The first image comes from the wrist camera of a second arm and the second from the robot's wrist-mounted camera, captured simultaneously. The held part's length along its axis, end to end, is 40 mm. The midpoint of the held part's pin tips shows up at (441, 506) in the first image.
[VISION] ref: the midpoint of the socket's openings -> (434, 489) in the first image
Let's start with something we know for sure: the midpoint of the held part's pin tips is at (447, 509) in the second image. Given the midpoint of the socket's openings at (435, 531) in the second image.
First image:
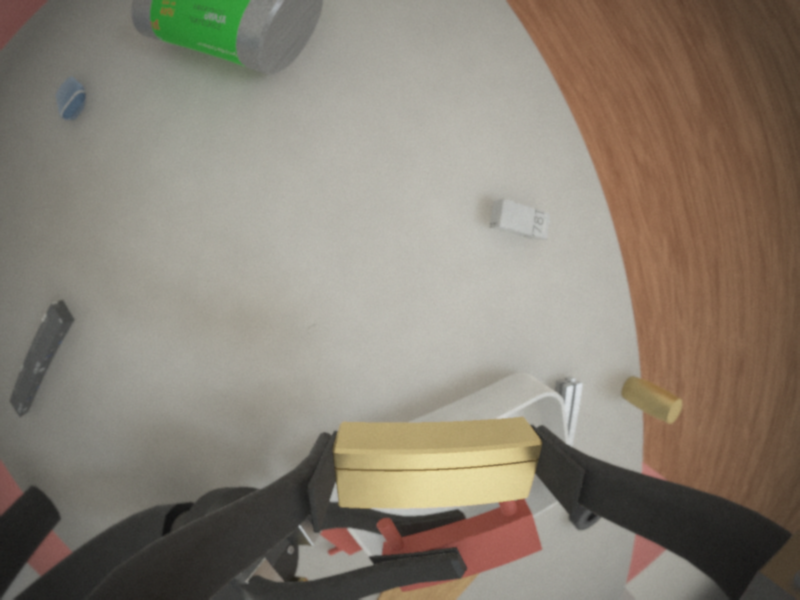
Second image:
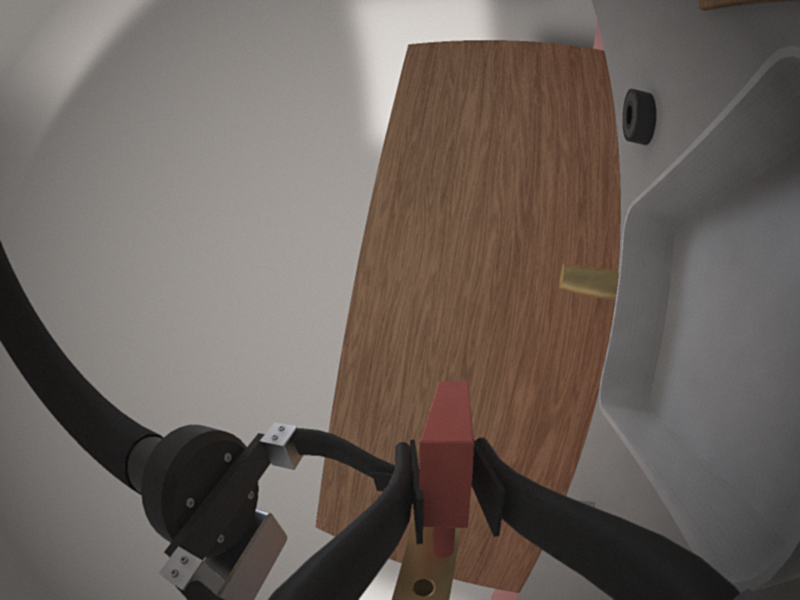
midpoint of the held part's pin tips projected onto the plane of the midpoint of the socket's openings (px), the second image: (443, 524)
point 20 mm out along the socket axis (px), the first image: (430, 525)
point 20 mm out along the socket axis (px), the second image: (443, 503)
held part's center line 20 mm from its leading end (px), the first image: (457, 539)
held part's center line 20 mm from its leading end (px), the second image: (450, 460)
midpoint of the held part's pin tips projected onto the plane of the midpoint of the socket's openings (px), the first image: (443, 484)
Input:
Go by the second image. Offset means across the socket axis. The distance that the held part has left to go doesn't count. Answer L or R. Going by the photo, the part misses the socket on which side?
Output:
R
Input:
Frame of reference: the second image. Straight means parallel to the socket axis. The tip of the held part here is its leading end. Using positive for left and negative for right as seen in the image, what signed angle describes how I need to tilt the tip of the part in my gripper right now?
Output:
10.1°
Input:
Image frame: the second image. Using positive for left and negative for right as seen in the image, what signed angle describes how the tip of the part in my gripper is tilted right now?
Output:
-10.1°
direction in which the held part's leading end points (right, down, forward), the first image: [-0.38, -0.93, -0.02]
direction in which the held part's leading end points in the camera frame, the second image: [0.02, 1.00, -0.02]
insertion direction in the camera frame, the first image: [0.00, -0.98, -0.17]
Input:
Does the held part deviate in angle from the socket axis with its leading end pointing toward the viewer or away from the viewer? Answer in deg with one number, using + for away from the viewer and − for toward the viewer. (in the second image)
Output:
-21.8
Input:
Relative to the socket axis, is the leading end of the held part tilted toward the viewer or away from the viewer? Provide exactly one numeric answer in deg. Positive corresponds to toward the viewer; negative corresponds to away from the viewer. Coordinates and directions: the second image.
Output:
21.8
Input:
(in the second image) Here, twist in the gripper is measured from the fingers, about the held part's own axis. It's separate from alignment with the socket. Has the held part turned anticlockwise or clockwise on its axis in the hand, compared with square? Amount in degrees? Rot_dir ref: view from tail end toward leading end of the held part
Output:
11.3° clockwise
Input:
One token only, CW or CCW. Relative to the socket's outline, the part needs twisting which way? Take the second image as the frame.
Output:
CW
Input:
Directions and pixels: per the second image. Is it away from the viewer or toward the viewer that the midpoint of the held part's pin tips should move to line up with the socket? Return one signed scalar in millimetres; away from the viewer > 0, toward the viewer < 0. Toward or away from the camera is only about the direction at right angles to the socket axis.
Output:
-4
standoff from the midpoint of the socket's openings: 11 mm
